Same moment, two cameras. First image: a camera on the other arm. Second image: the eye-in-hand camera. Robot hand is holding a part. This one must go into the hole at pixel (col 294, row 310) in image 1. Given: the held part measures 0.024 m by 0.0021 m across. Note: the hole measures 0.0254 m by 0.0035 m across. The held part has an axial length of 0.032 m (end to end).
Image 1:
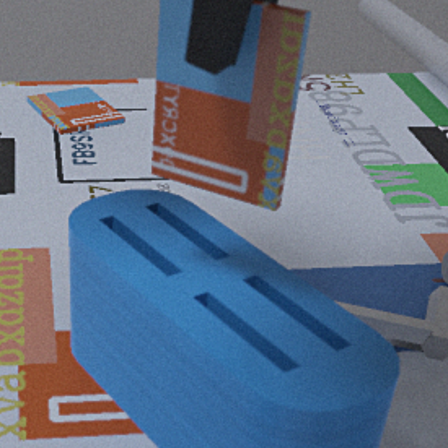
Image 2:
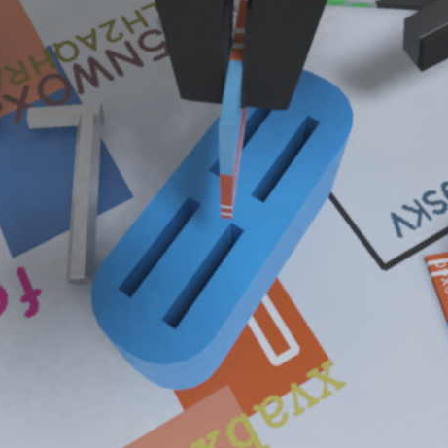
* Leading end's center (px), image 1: x=213, y=190
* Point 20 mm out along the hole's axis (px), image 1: x=311, y=210
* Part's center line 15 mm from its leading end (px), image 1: x=222, y=107
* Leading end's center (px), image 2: x=234, y=162
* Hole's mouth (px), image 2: x=245, y=134
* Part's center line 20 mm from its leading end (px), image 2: x=235, y=103
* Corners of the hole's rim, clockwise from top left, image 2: x=267, y=94, x=279, y=100, x=221, y=178, x=208, y=170
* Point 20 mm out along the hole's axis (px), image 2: x=246, y=84
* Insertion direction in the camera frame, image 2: [0.04, 0.50, 0.86]
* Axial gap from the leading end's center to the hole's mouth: 18 mm
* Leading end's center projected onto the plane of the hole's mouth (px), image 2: x=234, y=202
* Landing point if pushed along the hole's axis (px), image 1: x=205, y=279
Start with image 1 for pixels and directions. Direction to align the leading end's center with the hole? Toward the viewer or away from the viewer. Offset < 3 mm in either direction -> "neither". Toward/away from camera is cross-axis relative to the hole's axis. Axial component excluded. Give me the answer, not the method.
Toward
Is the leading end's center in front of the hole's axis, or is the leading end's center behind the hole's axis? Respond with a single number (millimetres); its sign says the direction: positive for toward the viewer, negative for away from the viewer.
-7
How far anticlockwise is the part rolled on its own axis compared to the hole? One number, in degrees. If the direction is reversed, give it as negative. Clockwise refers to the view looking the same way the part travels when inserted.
26
